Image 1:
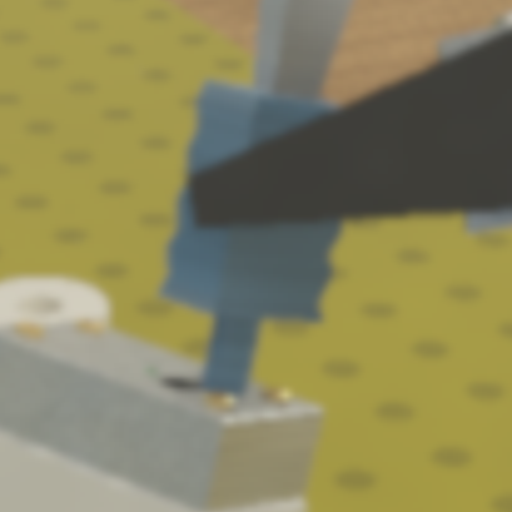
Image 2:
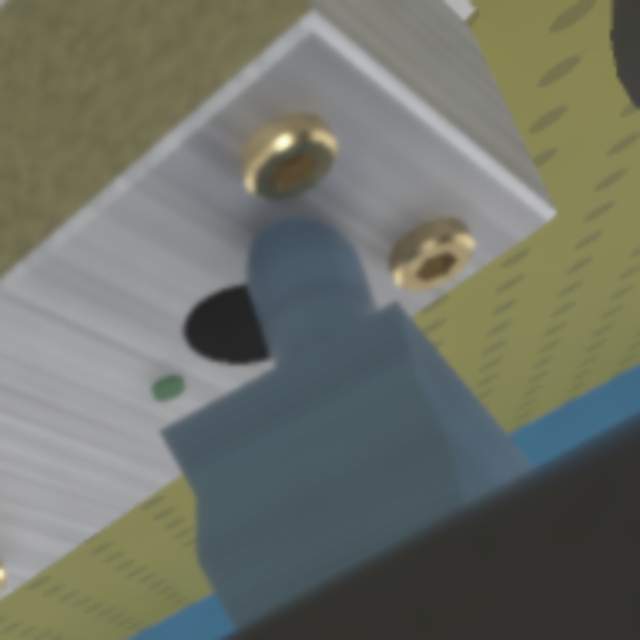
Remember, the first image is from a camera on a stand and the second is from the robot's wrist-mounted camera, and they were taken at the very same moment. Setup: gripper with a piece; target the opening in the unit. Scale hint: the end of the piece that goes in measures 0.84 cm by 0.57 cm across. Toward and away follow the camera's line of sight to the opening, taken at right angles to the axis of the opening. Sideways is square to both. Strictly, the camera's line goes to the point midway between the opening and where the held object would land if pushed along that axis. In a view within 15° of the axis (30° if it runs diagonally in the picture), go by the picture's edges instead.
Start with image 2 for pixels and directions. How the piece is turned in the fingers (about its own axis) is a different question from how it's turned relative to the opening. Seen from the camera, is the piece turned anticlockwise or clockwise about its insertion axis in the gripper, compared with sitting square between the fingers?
Clockwise
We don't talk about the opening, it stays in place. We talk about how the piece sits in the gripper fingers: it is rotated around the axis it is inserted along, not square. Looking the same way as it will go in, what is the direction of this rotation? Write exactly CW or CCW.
CW
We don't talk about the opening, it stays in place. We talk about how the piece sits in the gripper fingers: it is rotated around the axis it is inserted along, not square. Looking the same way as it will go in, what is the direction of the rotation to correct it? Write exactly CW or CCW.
CCW
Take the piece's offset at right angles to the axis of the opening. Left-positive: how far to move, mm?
3.7 mm
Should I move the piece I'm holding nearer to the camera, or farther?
I should move it farther.
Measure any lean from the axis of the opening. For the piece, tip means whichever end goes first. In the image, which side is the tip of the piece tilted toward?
Right
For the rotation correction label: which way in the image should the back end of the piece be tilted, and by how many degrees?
Right, 2°
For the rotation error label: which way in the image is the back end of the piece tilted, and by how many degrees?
Left, 2°
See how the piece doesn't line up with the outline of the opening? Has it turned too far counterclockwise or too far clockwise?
clockwise
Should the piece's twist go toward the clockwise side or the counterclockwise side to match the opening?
counterclockwise
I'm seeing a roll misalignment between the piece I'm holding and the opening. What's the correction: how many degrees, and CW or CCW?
10° CCW
